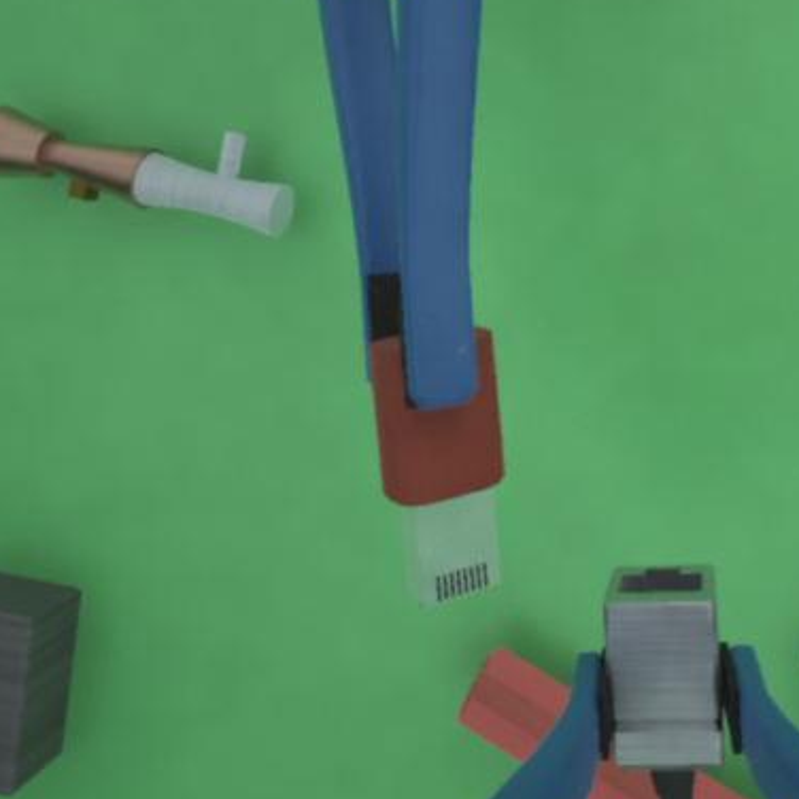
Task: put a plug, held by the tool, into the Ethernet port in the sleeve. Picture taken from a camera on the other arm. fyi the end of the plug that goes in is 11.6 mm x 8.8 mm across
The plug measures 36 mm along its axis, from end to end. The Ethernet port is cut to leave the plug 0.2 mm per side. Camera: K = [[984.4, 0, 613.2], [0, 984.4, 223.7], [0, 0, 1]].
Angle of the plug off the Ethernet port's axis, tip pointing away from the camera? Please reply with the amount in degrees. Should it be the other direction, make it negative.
5
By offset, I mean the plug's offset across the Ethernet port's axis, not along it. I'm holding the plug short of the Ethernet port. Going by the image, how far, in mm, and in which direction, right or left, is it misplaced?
29.5 mm, left
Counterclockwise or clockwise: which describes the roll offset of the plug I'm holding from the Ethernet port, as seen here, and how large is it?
Counterclockwise, 37°.
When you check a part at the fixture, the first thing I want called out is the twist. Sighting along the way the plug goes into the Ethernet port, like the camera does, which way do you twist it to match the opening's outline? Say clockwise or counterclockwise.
clockwise
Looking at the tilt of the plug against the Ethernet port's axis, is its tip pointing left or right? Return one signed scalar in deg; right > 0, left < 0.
1
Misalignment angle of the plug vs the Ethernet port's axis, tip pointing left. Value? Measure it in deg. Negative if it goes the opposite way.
-1
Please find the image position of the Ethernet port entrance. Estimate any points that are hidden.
(660, 582)
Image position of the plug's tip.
(454, 588)
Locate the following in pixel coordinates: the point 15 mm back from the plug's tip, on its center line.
(445, 486)
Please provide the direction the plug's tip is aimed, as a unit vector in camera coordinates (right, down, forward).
[0.08, 0.99, 0.09]
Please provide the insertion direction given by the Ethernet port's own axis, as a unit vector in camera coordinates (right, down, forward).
[0.07, 1.00, 0.01]
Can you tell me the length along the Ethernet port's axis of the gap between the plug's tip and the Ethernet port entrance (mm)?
1.7
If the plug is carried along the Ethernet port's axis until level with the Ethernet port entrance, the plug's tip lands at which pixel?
(455, 600)
